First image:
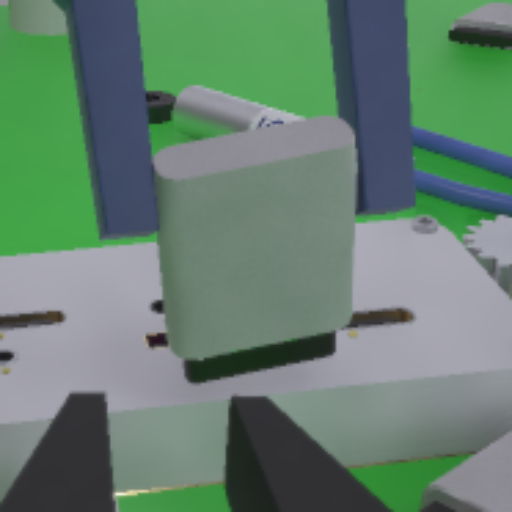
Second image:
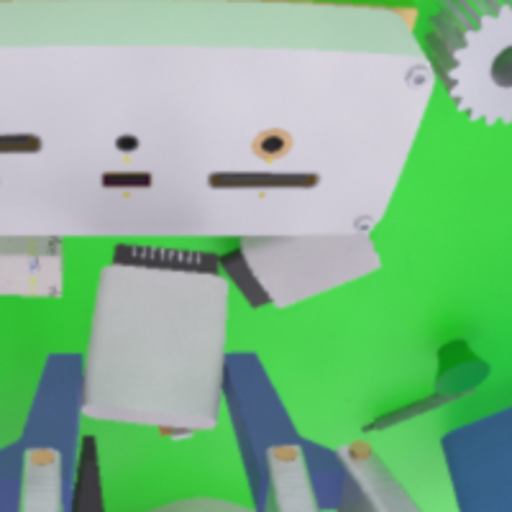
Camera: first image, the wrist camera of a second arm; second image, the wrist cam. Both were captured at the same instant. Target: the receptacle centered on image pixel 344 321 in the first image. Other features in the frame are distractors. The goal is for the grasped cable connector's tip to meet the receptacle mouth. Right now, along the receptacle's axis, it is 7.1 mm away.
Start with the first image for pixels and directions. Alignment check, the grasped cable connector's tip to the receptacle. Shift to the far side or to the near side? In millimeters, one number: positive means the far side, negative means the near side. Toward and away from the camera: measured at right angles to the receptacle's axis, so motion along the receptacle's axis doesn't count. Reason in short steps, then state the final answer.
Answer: The first image: leading end at (259, 362), receptacle at (344, 321)
The second image: leading end at (167, 252), receptacle at (264, 180)
Let g be the gap along the axis, d the offset away from the first image's camera, and s the offset to the right in the first image
s ≈ -15.9 mm
In the first image it looks -9.7 mm out along the axis: 0.85 g + 0.53 d + 0.02 s = -9.7
In the second image it looks 14.2 mm out along the axis: 0.73 g - 0.54 d + 0.42 s = 14.2
Solving: g = 7.1 mm, d = -29.1 mm
So: 29.1
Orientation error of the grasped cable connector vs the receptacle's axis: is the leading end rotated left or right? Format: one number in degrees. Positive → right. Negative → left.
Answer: 4
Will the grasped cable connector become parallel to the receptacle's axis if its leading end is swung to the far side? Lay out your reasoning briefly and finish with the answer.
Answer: Leading end at (259, 362)
30 mm back along its center line: (255, 237)
If it were straight, that would be at (271, 224)
The difference has a component of 12.0 px to the near side
At about 2.68 px/mm, that's 12.0 / 2.68 = 4.5 mm
Its back end leans asin(4.5 / 30) = 9° that way, so its leading end points to the far side
So: No
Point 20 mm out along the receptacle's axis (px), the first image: (355, 238)
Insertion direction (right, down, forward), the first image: [0.03, 0.82, 0.57]
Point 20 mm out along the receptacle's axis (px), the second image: (276, 238)
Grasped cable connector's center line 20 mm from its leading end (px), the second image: (160, 316)
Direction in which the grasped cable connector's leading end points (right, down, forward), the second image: [0.13, -0.80, 0.58]
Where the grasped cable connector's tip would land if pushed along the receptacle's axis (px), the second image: (165, 232)
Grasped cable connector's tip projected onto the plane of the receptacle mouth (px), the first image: (257, 392)
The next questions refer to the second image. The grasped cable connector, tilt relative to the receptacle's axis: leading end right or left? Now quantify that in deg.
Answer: Right, 8 degrees
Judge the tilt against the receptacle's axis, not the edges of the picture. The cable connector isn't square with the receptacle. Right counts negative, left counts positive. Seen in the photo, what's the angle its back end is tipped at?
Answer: 8°
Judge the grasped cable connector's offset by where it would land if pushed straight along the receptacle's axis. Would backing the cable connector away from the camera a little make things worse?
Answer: Yes
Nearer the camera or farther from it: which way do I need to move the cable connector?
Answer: Nearer the camera.
